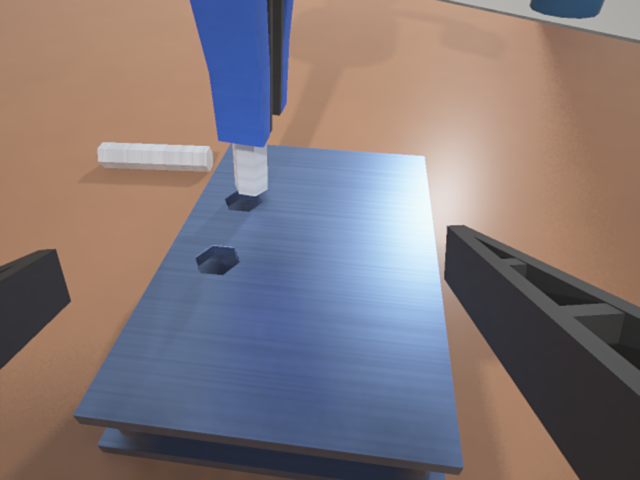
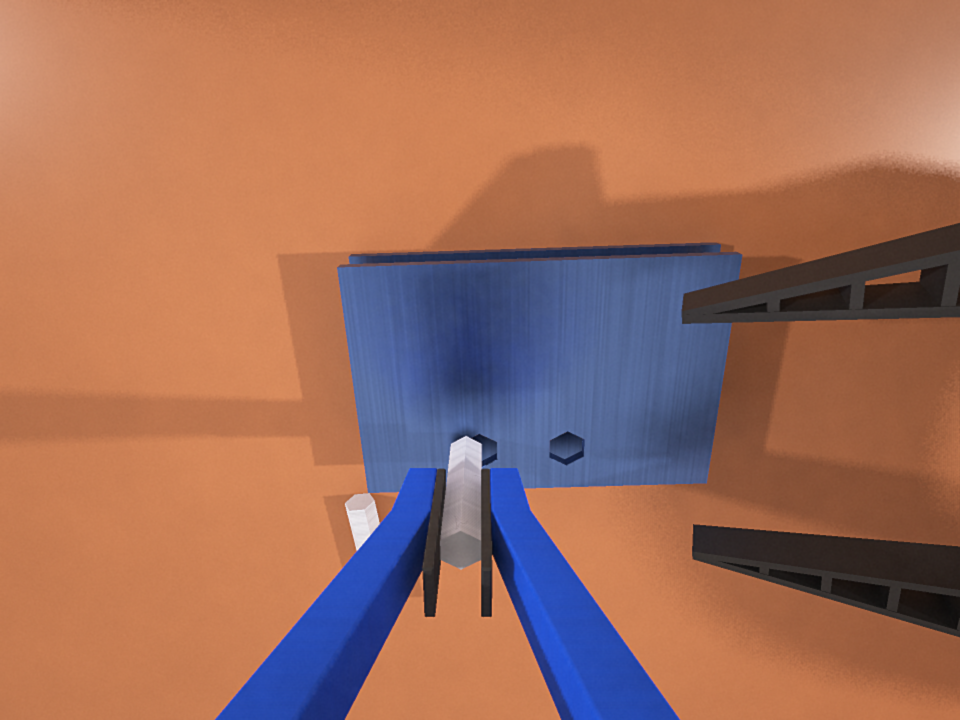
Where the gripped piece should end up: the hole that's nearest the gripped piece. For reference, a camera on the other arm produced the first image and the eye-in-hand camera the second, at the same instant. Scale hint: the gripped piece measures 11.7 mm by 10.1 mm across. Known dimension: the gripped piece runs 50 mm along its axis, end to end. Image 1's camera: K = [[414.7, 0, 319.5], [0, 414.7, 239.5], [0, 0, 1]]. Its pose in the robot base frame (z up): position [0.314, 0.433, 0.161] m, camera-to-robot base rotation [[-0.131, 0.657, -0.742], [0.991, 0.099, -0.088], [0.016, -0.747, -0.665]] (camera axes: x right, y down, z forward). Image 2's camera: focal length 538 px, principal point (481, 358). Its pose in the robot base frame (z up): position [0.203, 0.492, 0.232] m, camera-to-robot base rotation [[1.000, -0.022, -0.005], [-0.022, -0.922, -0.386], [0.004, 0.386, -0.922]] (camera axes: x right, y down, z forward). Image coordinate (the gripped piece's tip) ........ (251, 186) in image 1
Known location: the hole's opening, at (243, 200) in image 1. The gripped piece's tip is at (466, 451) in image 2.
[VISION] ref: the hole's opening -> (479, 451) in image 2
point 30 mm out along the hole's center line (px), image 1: (232, 120)
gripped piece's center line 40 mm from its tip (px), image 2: (462, 525)
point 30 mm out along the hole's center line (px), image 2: (479, 507)
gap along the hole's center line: 3 mm
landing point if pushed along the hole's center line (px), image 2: (466, 447)
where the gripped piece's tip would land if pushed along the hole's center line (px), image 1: (252, 193)
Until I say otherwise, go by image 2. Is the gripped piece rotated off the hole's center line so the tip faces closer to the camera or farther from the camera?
farther
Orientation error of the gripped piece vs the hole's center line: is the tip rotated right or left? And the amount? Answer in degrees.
0°
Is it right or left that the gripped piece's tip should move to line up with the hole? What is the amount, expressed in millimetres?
right, 5 mm
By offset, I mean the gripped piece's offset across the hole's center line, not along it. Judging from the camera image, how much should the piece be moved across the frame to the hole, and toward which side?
5 mm toward the right
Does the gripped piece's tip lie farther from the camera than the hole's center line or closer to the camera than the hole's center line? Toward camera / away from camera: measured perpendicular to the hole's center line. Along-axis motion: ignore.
closer
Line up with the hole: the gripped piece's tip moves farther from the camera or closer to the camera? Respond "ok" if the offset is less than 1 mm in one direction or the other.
farther
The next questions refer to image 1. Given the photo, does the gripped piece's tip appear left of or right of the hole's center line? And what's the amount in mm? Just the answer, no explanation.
right, 3 mm
